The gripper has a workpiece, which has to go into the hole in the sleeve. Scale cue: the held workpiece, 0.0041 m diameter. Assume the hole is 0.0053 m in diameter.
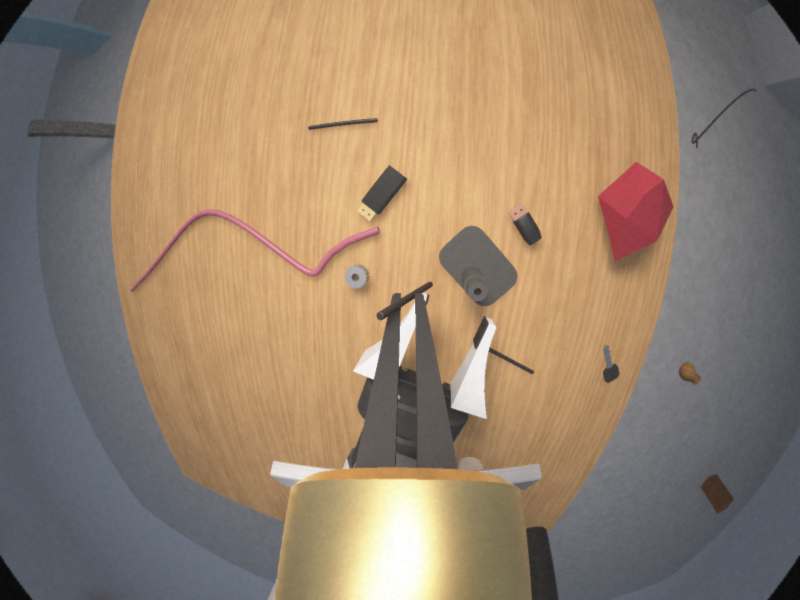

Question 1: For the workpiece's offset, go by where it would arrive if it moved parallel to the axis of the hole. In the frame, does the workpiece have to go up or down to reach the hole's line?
It has to go down in the frame.
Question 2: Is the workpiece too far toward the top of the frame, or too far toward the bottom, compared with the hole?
Too far toward the top
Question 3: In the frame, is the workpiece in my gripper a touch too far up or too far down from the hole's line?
up
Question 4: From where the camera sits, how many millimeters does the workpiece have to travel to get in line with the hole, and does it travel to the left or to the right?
32 mm, to the right
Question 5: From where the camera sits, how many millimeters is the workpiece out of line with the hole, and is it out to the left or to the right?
32 mm, to the left
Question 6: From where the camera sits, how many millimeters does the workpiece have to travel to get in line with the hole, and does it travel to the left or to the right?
32 mm, to the right
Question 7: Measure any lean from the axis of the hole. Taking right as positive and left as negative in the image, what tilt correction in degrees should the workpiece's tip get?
-17.6°
